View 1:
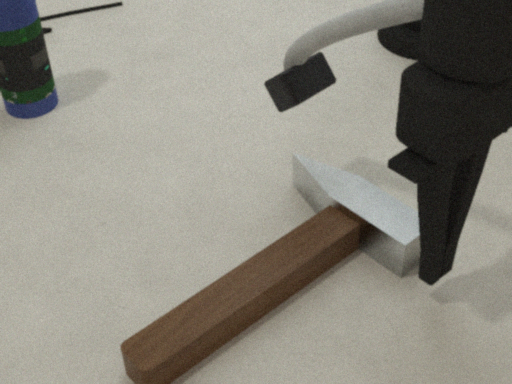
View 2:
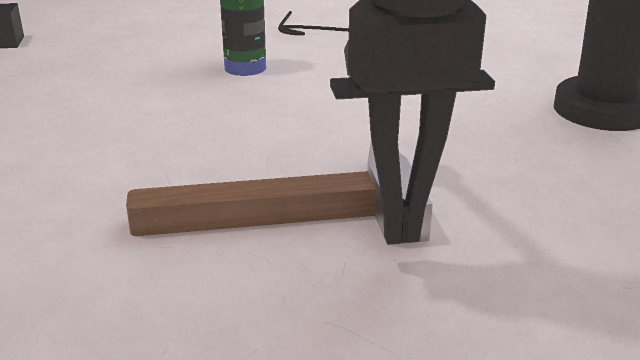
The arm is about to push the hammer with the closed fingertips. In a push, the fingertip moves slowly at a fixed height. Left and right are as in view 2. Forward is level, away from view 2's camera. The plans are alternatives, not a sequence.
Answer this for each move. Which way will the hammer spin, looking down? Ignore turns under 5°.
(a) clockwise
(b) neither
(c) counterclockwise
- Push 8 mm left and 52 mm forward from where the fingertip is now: b
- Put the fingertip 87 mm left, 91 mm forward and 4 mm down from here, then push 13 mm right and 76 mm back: c
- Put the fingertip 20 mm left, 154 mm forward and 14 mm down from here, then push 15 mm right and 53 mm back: a
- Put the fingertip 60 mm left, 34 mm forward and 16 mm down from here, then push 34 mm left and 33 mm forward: a
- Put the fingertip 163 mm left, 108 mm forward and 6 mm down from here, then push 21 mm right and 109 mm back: c
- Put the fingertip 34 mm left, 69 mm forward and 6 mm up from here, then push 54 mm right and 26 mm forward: a
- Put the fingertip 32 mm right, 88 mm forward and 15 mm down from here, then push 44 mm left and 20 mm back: b
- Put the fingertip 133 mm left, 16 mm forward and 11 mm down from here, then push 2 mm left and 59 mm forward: a
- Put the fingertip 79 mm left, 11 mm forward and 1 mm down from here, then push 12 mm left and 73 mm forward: a
